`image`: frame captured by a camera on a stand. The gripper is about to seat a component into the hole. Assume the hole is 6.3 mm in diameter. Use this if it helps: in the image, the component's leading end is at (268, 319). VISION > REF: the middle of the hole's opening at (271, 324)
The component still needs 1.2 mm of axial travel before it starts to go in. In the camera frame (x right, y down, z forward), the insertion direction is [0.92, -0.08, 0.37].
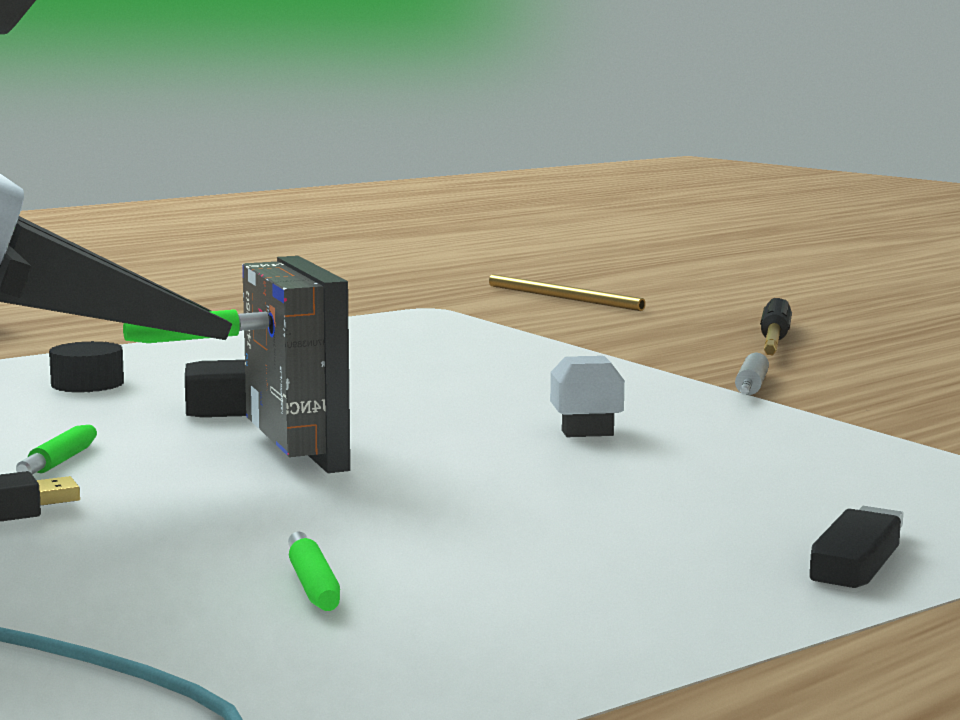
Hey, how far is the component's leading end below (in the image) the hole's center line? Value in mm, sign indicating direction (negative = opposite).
-2
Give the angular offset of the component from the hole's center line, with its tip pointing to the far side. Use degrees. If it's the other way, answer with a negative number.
2
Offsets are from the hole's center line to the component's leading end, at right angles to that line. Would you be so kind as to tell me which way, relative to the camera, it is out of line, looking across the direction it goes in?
Toward the camera
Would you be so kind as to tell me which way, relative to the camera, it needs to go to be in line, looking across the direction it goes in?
Away from the camera
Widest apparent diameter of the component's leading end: 12 px
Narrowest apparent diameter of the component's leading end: 3 px
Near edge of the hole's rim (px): (273, 324)
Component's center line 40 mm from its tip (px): (146, 330)
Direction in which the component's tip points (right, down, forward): [0.91, -0.09, 0.40]
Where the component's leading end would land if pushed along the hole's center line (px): (272, 319)
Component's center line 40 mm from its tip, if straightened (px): (145, 328)
